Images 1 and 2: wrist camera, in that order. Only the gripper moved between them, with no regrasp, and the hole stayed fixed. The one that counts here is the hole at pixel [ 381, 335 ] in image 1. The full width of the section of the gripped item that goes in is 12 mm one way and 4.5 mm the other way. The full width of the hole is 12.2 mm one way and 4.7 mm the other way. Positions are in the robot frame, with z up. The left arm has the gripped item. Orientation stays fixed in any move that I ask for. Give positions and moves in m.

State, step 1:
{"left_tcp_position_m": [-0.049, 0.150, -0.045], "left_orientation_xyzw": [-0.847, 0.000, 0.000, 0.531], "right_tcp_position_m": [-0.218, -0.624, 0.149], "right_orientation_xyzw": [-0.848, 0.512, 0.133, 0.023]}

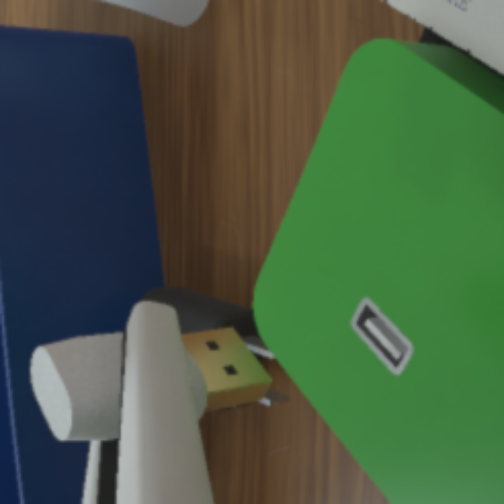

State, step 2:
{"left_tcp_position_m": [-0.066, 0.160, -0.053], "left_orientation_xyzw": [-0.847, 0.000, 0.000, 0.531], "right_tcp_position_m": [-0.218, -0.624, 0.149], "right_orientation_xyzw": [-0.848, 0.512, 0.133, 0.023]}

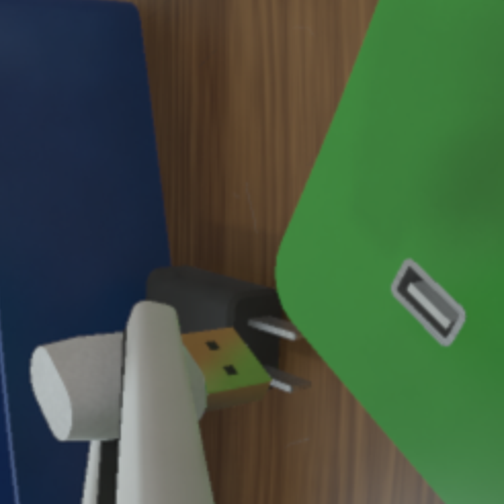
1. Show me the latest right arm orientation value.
[-0.848, 0.512, 0.133, 0.023]
